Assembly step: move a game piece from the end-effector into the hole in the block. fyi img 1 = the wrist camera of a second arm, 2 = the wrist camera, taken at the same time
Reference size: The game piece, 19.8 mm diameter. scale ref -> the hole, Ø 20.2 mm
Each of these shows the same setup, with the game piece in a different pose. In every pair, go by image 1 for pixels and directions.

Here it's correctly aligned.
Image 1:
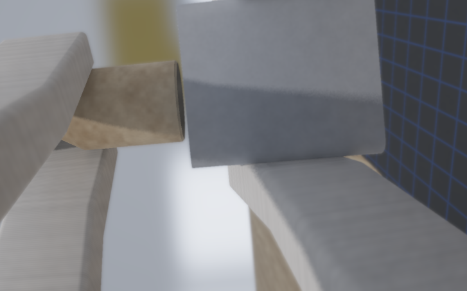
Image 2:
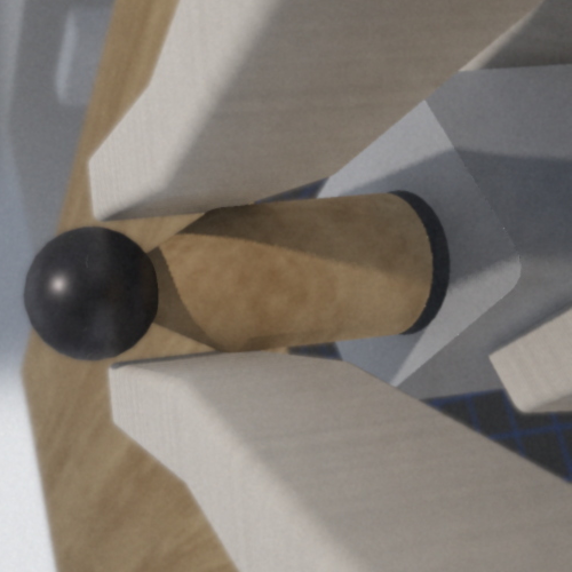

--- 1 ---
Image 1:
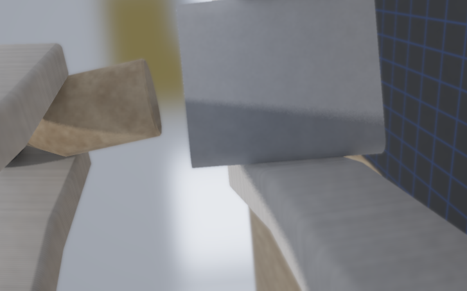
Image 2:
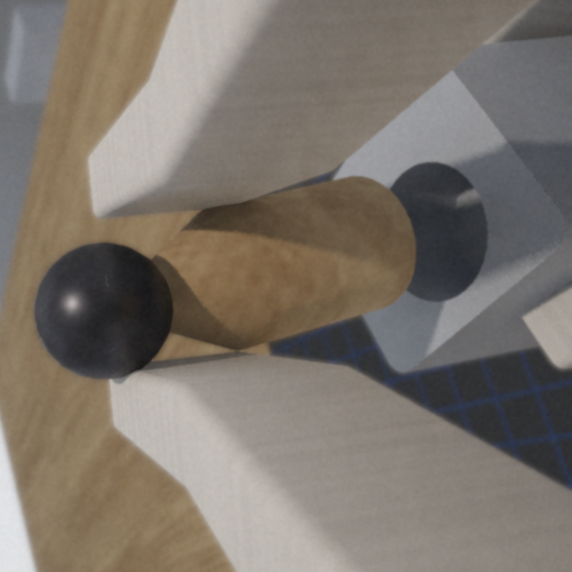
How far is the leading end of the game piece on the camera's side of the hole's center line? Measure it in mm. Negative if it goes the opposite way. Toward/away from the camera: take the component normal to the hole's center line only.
-2

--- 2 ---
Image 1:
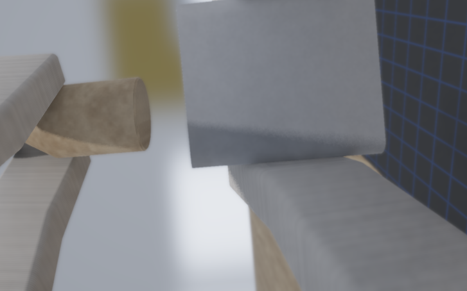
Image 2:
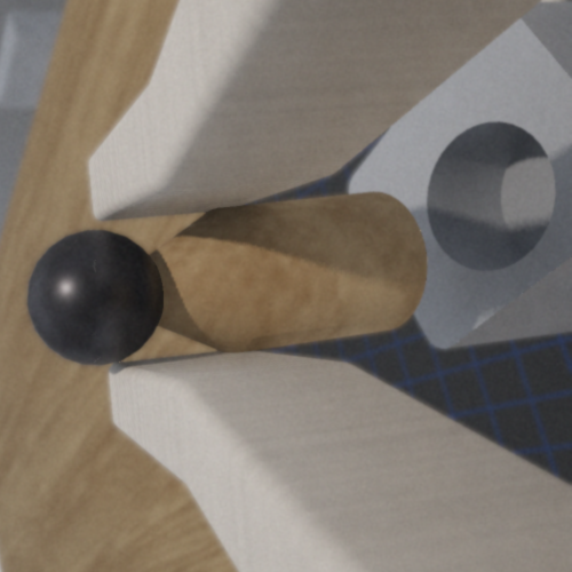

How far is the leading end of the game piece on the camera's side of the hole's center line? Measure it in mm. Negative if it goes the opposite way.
-9

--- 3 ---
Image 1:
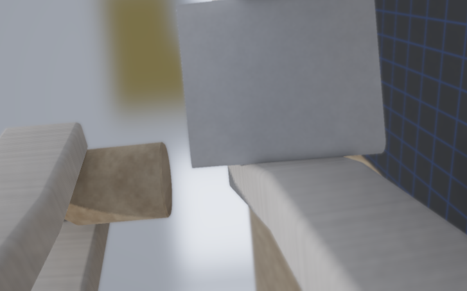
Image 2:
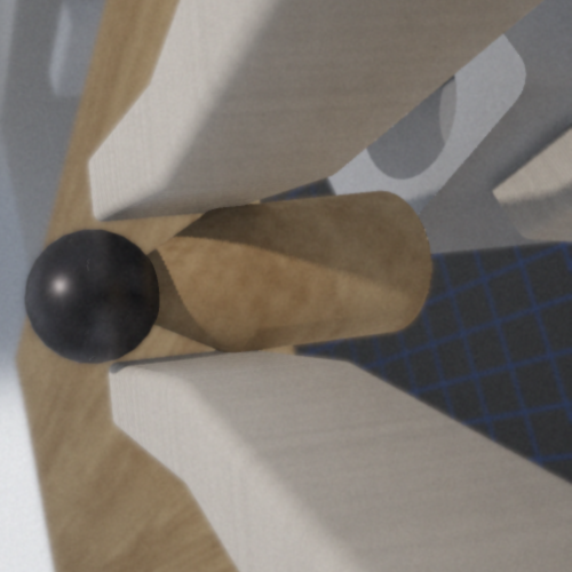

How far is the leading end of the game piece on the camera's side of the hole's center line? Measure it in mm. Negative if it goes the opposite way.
-11
